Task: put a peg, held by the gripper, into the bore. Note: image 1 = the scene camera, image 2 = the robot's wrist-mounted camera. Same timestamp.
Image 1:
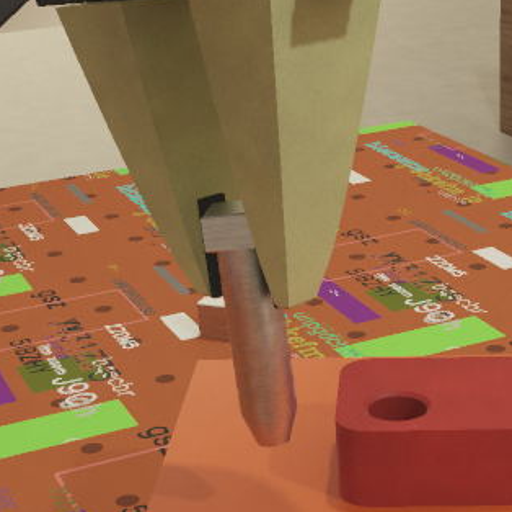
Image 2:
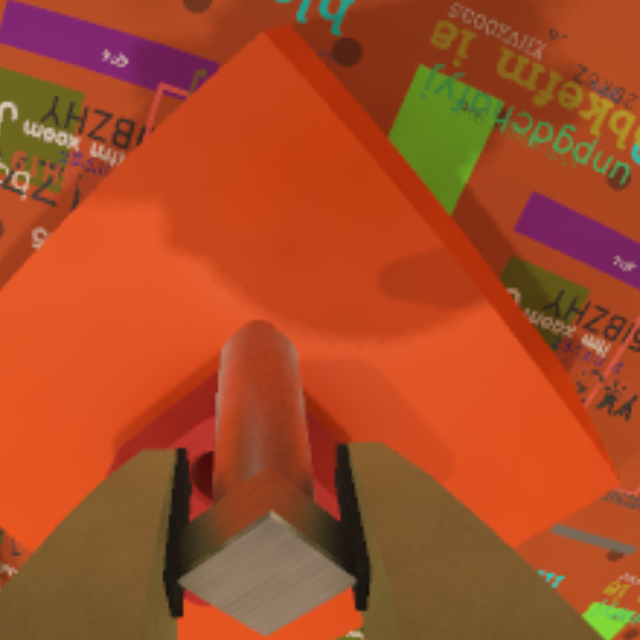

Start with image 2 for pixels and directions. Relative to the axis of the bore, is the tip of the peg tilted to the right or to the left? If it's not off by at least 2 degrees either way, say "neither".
Left
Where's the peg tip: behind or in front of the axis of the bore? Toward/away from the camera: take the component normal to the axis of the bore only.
In front
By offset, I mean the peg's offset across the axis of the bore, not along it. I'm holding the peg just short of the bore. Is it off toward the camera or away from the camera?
It's off toward the camera.
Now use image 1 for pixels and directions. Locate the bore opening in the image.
[397, 405]
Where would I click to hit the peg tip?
[273, 440]
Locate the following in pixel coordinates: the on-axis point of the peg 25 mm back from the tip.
[260, 352]
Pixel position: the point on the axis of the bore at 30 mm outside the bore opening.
[394, 307]
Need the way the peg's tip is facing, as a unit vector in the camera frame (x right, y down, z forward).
[0.12, 0.95, 0.28]
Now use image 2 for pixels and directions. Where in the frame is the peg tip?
[258, 339]
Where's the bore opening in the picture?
[225, 480]
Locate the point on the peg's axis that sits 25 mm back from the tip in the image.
[260, 409]
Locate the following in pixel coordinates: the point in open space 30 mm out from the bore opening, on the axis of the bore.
[203, 572]
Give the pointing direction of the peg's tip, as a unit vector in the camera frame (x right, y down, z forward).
[-0.09, -0.50, 0.86]
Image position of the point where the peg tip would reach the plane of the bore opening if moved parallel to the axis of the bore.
[259, 335]
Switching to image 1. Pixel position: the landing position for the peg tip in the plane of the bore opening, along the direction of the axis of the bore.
[273, 446]
